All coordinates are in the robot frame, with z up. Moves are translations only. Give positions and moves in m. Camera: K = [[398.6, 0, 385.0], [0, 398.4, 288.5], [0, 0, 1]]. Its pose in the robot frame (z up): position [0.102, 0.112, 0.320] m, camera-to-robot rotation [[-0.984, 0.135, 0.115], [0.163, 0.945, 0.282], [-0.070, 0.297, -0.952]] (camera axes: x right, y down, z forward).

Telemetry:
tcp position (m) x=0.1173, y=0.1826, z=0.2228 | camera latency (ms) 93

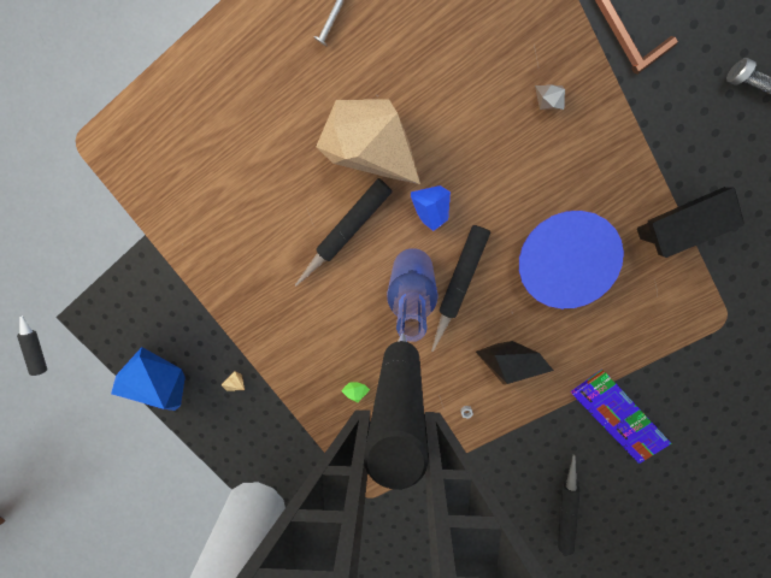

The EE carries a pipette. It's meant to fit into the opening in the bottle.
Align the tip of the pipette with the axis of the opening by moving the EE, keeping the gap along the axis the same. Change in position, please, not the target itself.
x=-0.0046, y=-0.0011, z=0.0000

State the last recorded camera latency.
93 ms
